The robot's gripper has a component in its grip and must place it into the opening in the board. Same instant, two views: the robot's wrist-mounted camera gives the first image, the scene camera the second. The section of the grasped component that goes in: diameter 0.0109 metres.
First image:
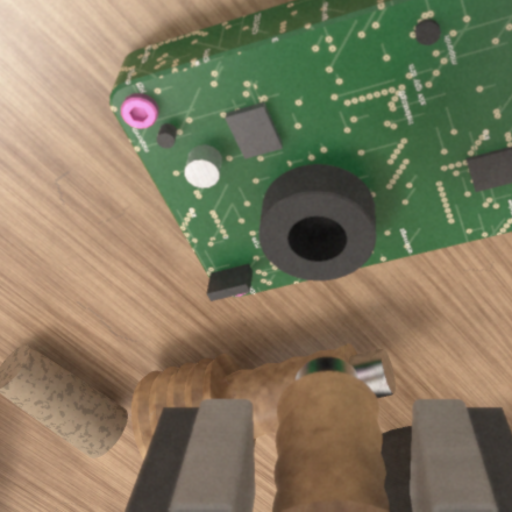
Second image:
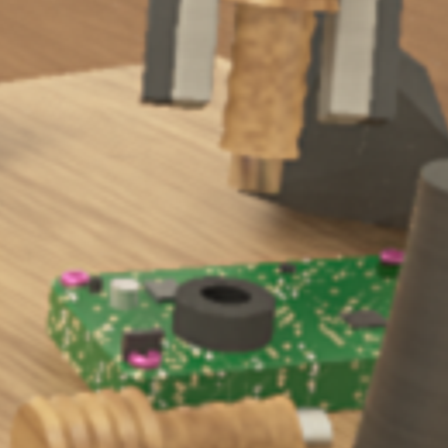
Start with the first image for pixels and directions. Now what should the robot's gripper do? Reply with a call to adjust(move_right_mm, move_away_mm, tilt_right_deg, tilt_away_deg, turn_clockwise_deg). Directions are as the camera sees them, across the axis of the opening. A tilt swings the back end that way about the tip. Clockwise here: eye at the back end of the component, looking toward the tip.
adjust(-2.6, -8.1, -2, 10, 0)
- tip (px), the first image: (327, 380)
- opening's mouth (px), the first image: (317, 239)
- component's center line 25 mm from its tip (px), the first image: (330, 490)
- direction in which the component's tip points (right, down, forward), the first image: [-0.02, -0.50, 0.86]
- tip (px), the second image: (253, 188)
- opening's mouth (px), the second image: (225, 294)
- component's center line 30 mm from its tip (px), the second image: (271, 46)
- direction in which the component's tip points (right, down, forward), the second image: [-0.12, 0.98, 0.13]
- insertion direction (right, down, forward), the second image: [-0.09, 0.95, 0.30]
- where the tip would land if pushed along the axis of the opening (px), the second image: (239, 310)
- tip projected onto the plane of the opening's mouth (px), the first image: (330, 271)
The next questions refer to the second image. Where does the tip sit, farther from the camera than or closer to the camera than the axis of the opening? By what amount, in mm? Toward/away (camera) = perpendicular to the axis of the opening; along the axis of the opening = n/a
closer, 7.8 mm
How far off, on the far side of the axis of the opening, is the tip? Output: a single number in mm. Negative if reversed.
-7.8
